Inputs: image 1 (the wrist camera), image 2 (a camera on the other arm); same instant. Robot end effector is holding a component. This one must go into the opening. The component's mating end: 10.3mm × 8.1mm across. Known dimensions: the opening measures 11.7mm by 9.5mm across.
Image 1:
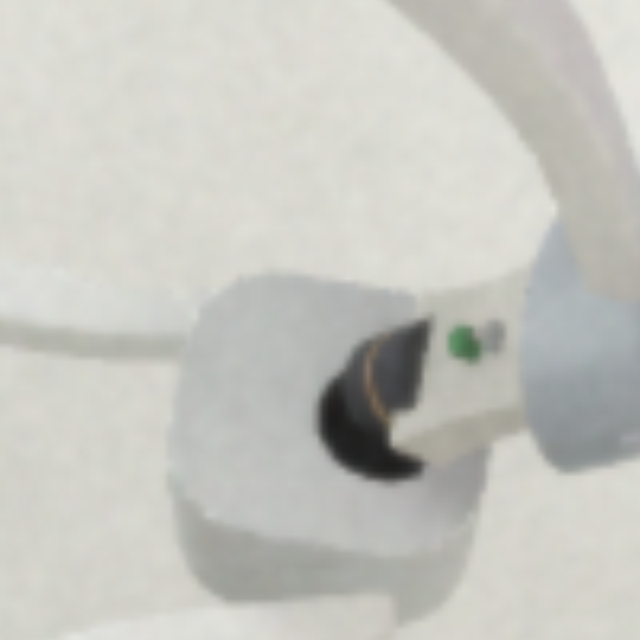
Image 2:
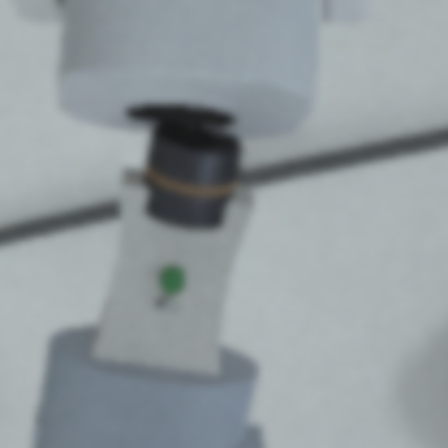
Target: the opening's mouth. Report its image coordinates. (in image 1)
x=386, y=420
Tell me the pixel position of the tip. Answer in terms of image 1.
x=390, y=391
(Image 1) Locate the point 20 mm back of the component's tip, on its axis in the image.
x=527, y=349
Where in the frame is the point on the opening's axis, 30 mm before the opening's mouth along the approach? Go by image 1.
x=404, y=265
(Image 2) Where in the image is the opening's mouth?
x=180, y=116
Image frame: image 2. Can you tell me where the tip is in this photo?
x=198, y=136
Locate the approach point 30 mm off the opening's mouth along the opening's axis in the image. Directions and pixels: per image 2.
x=162, y=392
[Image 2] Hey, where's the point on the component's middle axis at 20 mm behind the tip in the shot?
x=167, y=297
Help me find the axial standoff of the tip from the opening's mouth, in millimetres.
2.0
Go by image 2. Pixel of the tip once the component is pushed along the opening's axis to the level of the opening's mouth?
x=199, y=118
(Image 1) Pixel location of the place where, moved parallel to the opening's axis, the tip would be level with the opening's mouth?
x=389, y=400
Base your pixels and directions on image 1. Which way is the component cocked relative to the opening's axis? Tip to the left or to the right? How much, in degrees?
32° left
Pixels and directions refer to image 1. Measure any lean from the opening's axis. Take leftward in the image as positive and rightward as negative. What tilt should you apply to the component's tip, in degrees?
-32°
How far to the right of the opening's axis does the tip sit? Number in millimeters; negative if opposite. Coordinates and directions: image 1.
0.1
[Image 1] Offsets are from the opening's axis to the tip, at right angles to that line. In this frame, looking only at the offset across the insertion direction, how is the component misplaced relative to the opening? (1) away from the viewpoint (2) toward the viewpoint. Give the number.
1
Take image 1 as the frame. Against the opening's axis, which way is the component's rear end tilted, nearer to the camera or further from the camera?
Nearer
